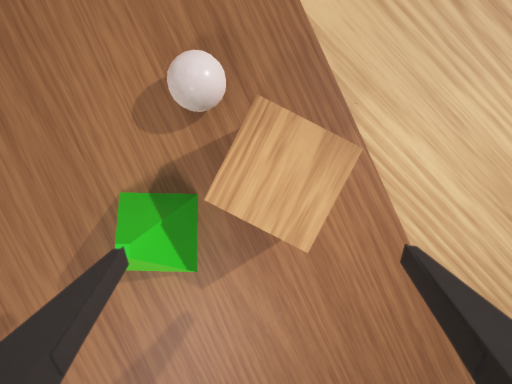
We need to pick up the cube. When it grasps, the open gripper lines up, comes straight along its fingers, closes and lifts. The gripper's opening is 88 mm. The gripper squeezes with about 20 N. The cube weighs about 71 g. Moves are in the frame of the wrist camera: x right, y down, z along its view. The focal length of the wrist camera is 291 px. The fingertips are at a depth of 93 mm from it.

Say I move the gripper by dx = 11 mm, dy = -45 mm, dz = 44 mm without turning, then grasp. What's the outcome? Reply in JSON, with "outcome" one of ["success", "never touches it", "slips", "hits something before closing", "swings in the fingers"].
{"outcome": "success"}
